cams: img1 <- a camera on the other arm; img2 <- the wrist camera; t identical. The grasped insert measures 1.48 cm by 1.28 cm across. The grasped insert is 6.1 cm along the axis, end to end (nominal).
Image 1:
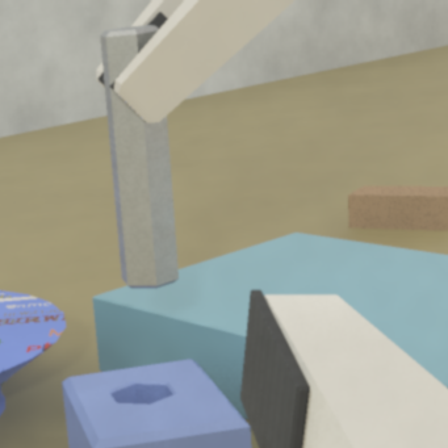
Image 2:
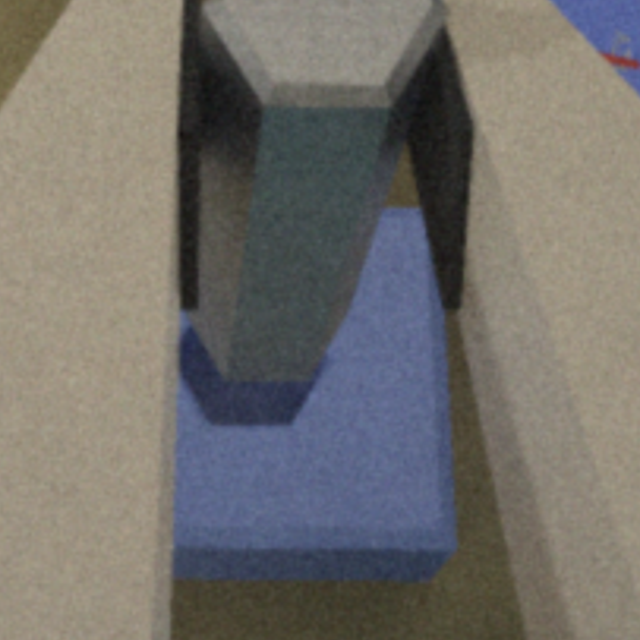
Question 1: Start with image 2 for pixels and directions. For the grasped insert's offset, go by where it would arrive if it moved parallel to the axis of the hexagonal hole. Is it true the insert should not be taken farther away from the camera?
No
